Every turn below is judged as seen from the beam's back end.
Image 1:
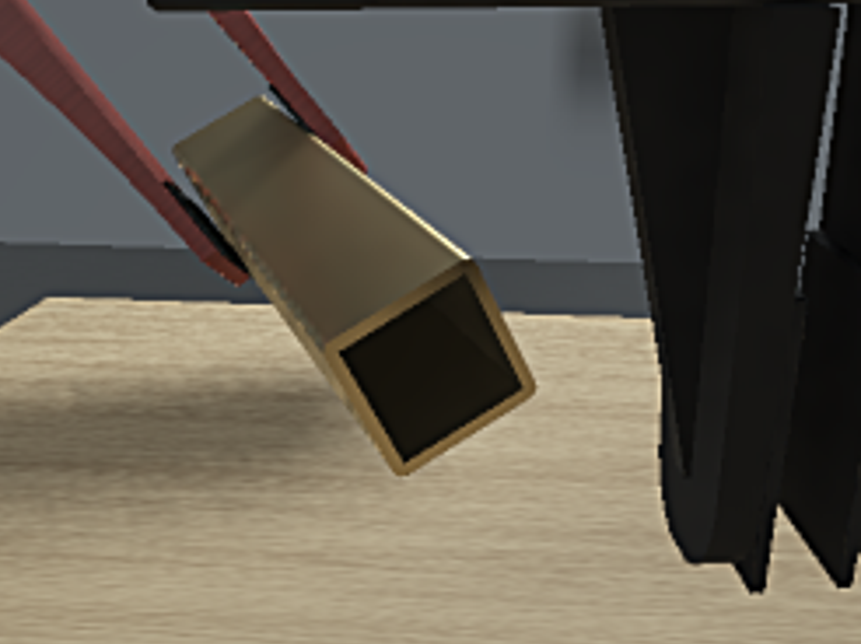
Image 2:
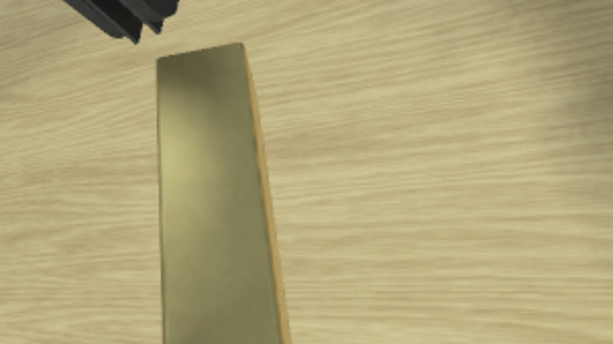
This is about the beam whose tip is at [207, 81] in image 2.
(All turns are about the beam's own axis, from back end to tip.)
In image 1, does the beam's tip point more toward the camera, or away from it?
toward
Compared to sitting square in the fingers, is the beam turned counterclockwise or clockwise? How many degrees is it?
counterclockwise, 12.1°
